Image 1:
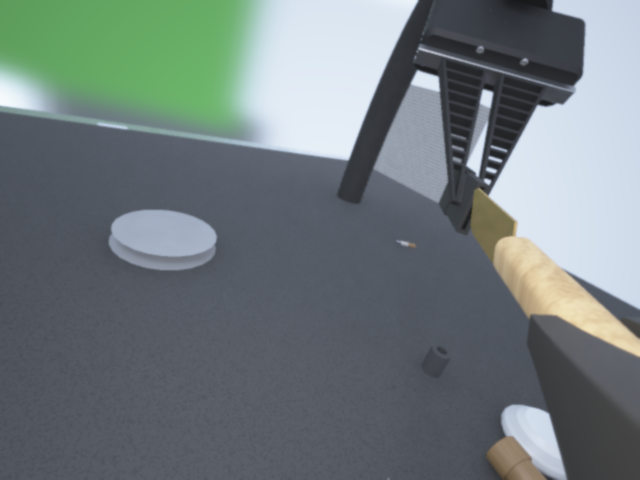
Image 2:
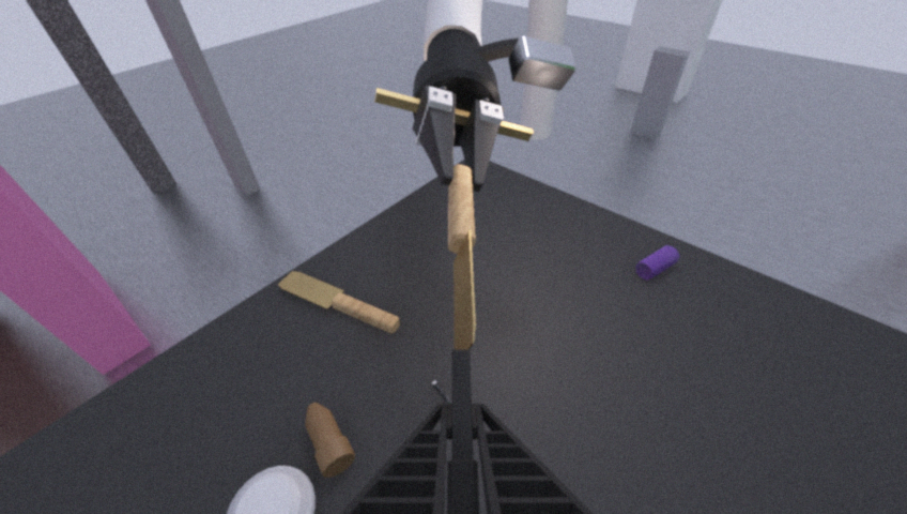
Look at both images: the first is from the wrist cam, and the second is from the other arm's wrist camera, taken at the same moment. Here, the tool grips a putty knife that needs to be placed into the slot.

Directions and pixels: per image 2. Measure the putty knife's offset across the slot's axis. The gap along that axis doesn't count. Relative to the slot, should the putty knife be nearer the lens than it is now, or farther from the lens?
Farther
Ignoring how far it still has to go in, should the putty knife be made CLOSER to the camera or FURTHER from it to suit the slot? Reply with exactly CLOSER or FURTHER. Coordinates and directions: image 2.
FURTHER
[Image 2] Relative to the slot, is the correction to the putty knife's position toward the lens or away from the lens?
Away from the lens
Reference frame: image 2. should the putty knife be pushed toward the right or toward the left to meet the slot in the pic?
toward the left
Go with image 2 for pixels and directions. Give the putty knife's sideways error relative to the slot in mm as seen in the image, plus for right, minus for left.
+2.1 mm
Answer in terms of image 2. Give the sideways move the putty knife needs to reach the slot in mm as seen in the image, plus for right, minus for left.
-2.1 mm
